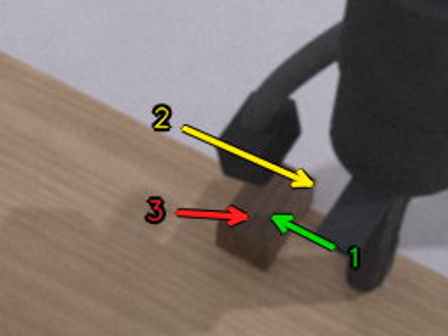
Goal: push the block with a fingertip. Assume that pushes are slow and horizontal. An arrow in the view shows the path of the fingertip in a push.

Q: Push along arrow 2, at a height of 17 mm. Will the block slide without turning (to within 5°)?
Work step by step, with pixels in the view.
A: The push goes from (184, 128) to (309, 183).
In the view, it goes mostly right.
The center of mass is at (265, 212). Projected to the push's height, it's at (266, 205).
The push's line passes above the center of mass.
Pushing right, above the center of mass, turns it clockwise.
Answer: No
